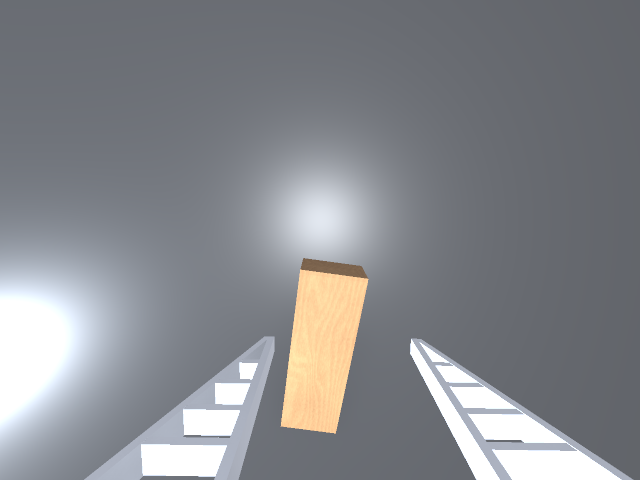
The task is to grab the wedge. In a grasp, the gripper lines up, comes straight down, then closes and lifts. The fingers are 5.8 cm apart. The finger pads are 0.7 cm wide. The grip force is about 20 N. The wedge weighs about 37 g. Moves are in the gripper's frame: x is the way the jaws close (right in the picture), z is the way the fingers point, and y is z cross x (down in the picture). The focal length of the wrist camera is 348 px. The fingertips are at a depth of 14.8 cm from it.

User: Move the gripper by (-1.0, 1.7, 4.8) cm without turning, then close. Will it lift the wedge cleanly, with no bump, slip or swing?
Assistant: Yes.
